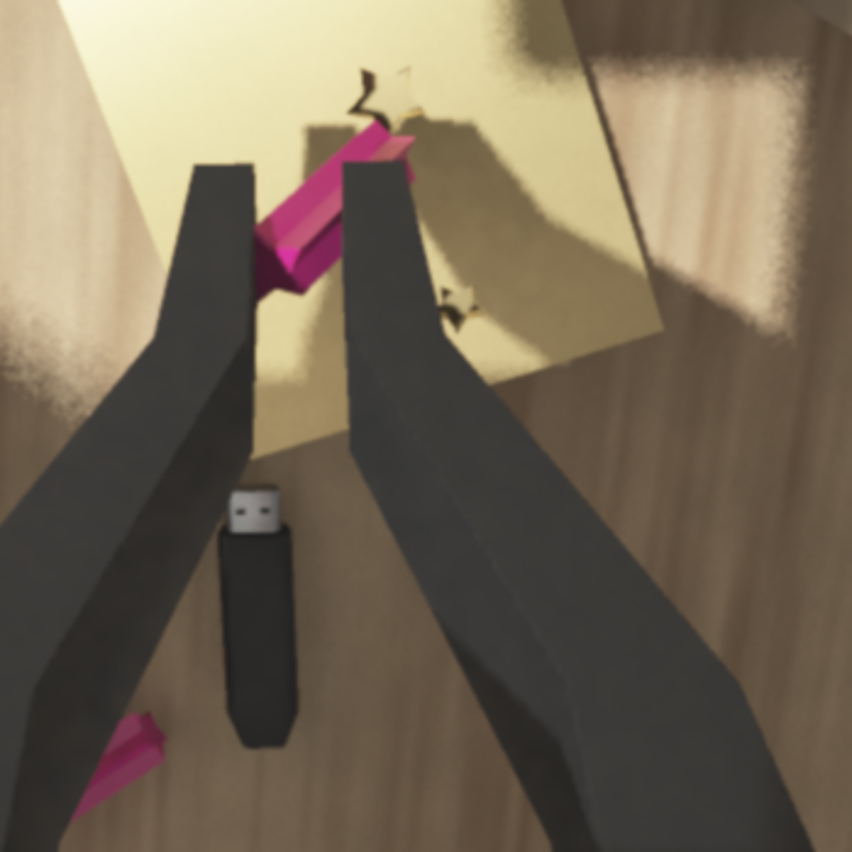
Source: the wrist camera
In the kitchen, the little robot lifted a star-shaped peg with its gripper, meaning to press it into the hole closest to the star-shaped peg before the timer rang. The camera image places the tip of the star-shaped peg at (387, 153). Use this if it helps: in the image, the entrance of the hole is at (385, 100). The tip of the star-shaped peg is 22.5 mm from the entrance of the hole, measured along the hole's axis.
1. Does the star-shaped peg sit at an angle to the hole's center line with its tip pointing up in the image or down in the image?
Up

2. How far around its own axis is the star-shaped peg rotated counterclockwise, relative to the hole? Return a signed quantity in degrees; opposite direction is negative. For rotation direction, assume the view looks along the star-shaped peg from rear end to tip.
-18

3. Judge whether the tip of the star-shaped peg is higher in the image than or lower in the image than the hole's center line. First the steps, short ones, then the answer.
Tip at (387, 153), hole at (385, 100)
Gap along the axis ≈ 22.5 mm
Pushed straight in, it lands at (381, 110)
Its miss has a component of 9.9 px down in the image
Scale that way ≈ 7.32 px/mm
Offset = 9.9 / 7.32 = 1.4 mm
So: Lower

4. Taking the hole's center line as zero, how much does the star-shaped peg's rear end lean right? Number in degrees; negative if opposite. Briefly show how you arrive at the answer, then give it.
Tip at (387, 153)
30 mm back along its center line: (284, 252)
If it were straight, that would be at (399, 229)
The difference has a component of 113.7 px left
At about 9.74 px/mm, that's 113.7 / 9.74 = 11.7 mm
Its rear end leans asin(11.7 / 30) = 23° that way, so its tip points right
So: -23

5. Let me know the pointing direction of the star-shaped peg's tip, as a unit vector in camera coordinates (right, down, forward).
[0.42, -0.35, 0.83]

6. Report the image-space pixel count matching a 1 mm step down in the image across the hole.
7.3

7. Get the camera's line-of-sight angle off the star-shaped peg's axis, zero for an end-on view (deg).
30
